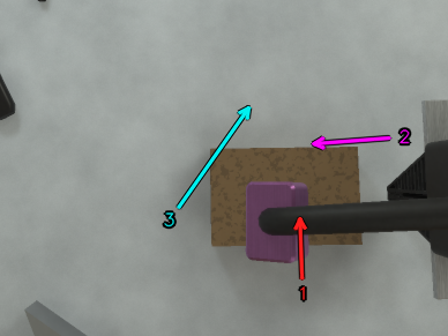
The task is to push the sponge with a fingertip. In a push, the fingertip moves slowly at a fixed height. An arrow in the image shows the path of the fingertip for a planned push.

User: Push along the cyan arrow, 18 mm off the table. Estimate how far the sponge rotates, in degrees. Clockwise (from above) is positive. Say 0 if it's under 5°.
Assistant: 28

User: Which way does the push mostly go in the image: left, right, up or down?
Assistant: up

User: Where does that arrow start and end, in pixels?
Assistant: From (178, 207) to (248, 107)
